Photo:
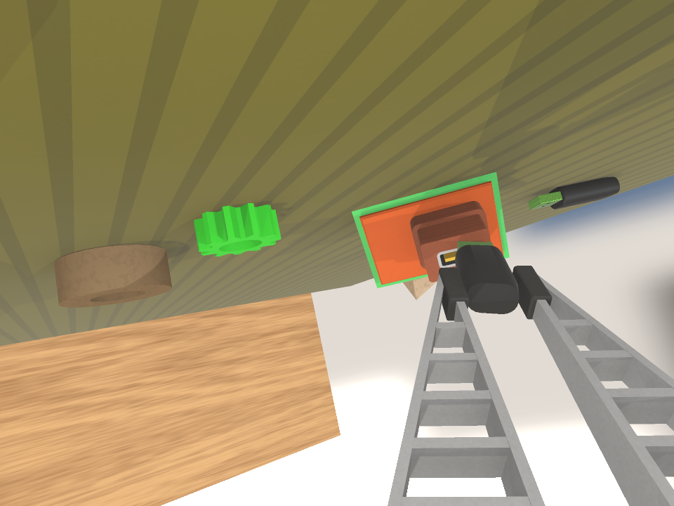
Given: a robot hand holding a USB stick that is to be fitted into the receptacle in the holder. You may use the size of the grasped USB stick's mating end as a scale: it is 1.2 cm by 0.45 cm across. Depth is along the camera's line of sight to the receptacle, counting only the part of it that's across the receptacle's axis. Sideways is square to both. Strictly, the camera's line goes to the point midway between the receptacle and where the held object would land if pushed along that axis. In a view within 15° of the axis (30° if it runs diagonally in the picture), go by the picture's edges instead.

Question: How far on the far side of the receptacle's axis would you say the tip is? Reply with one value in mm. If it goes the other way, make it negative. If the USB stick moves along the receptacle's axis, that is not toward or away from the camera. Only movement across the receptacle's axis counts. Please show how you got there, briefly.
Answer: Tip at (474, 247), receptacle at (457, 256)
Gap along the axis ≈ 1.1 mm
Pushed straight in, it lands at (473, 245)
Its miss has a component of 4.4 px closer to the camera
Scale that way ≈ 2.32 px/mm
Offset = 4.4 / 2.32 = 1.9 mm
Final answer: -1.9
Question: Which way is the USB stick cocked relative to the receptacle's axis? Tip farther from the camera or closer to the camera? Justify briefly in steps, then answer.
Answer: Tip at (474, 247)
30 mm back along its center line: (485, 279)
If it were straight, that would be at (495, 294)
The difference has a component of 15.6 px closer to the camera
At about 2.71 px/mm, that's 15.6 / 2.71 = 5.8 mm
Its rear end leans asin(5.8 / 30) = 11° that way, so its tip points farther from the camera
Final answer: Farther
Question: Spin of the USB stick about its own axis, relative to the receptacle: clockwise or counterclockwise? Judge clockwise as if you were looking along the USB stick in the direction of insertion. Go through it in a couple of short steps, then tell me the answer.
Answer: Across its tip, its midline runs from (457, 246) to (491, 247)
Matched to the receptacle, that would run from (457, 250) to (491, 243)
So it's rolled about 16° clockwise
Final answer: Clockwise
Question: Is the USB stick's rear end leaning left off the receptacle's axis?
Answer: Yes
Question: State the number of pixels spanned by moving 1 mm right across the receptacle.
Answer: 2.8
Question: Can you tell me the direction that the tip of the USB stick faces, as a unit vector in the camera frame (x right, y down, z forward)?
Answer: [0.18, -0.34, 0.92]
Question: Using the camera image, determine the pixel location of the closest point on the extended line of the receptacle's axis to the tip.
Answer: (458, 258)
